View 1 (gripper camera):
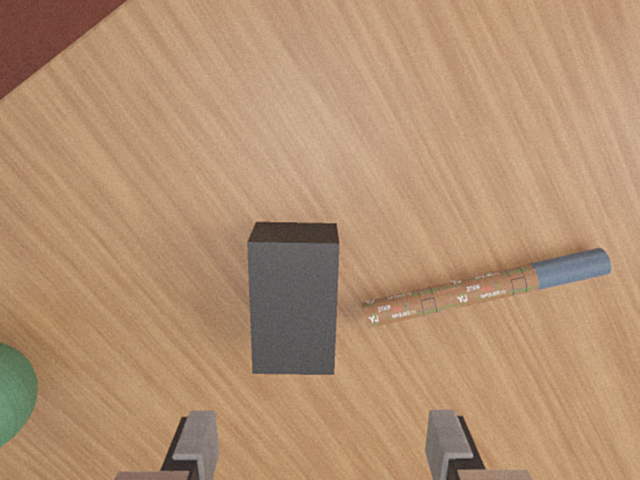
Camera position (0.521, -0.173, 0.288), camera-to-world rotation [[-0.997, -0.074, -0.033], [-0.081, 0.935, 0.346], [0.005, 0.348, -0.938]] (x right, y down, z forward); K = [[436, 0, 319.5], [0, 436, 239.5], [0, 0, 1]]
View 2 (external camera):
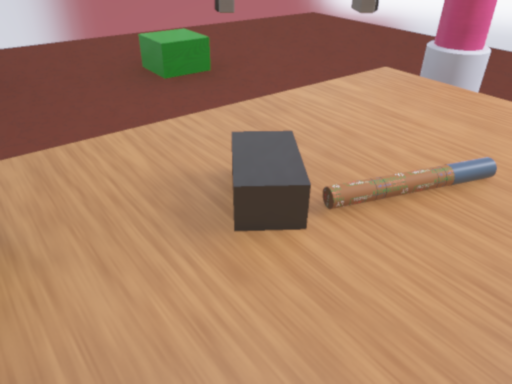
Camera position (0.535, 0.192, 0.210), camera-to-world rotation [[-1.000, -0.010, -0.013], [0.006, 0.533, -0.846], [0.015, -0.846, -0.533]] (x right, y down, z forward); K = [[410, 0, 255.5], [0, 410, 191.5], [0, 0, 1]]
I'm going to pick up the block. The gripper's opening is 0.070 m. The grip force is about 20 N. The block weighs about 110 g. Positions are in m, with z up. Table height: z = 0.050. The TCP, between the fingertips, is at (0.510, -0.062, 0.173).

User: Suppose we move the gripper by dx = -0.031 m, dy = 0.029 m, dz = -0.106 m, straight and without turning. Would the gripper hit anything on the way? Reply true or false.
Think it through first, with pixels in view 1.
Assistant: Path of the gripper's tip: (322, 431) to (369, 337)
Height above the table: 0.123 m to 0.017 m
After 0.098 m, a finger hits the block at (287, 359).
Answer: true

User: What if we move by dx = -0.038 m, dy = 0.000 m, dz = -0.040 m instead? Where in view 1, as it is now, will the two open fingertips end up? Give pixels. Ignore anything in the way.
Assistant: (327, 366) and (492, 365)

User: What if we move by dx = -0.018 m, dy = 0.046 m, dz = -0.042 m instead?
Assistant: (275, 443) and (426, 442)

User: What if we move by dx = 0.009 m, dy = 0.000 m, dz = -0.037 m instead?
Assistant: (216, 363) and (385, 362)

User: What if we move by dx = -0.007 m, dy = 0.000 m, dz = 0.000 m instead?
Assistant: (238, 433) and (446, 432)

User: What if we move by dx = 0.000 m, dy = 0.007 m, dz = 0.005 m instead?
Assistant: (214, 460) and (426, 460)

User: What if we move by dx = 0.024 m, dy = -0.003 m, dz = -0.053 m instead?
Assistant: (190, 333) and (347, 333)

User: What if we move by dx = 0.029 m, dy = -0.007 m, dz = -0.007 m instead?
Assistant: (136, 394) and (340, 394)

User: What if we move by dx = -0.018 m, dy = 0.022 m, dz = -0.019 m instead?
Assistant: (273, 441) and (450, 440)
